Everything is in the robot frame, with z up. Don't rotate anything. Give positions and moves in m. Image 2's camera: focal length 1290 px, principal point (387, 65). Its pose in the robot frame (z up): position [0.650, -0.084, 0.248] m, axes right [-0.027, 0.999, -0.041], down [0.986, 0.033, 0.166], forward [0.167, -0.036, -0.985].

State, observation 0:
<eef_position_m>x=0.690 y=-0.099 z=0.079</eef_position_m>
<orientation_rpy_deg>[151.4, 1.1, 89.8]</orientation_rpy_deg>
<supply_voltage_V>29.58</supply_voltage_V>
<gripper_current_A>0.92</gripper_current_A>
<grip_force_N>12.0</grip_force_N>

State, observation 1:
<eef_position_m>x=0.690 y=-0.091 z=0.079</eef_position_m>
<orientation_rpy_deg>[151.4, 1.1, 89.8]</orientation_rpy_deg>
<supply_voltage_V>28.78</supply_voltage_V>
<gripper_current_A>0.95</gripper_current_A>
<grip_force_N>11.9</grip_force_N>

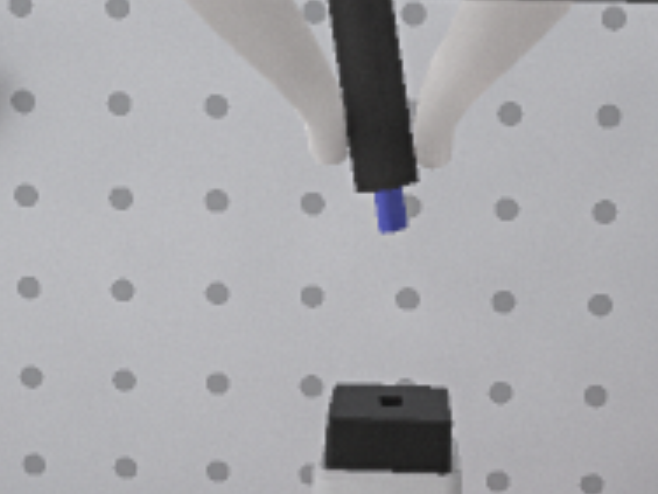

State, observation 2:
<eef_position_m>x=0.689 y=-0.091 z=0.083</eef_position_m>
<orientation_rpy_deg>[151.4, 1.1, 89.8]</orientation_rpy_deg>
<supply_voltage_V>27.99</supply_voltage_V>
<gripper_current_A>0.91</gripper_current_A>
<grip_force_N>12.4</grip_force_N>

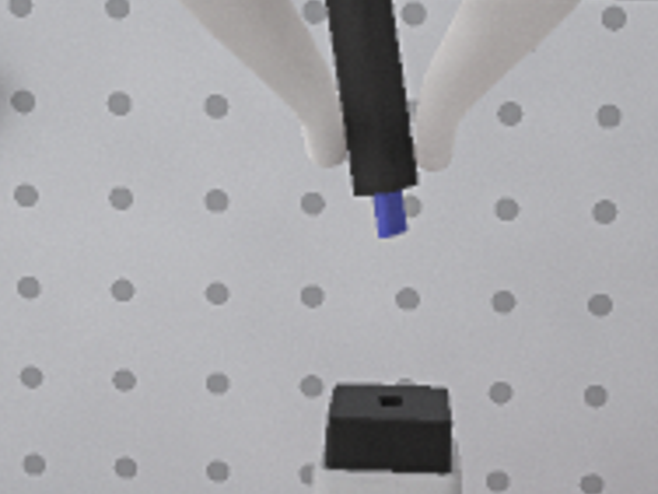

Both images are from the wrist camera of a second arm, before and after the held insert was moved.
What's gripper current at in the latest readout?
0.91 A

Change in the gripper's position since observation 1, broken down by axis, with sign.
x=-0.001 y=0.000 z=0.004
